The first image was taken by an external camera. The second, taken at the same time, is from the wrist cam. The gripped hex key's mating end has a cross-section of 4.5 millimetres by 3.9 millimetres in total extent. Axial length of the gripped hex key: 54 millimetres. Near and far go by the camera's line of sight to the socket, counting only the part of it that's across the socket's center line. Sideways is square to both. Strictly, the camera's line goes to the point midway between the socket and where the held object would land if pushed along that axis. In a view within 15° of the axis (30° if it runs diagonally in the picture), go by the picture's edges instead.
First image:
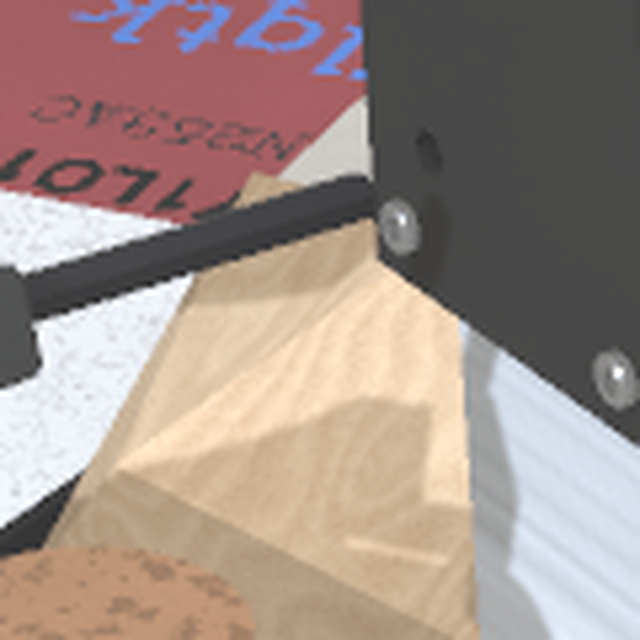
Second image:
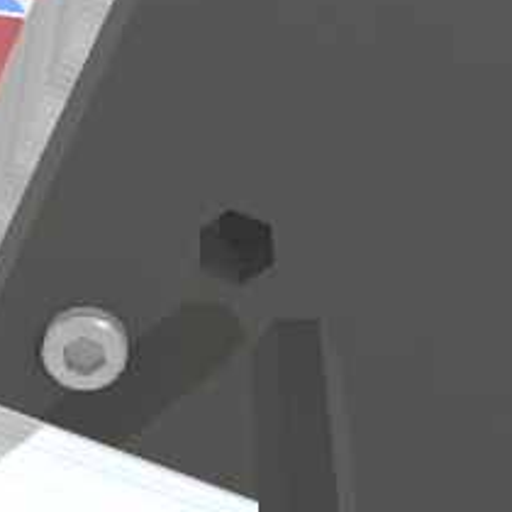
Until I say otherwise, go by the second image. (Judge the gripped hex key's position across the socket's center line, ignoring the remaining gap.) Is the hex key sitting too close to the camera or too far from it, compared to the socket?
Too far

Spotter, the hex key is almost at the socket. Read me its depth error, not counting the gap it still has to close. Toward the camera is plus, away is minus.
-2 mm

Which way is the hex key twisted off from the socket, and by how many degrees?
Counterclockwise, 21°

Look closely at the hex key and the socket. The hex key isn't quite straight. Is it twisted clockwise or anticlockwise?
anticlockwise

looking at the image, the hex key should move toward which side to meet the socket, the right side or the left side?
the left side

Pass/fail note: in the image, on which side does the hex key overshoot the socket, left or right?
Right

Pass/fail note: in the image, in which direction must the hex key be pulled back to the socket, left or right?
Left
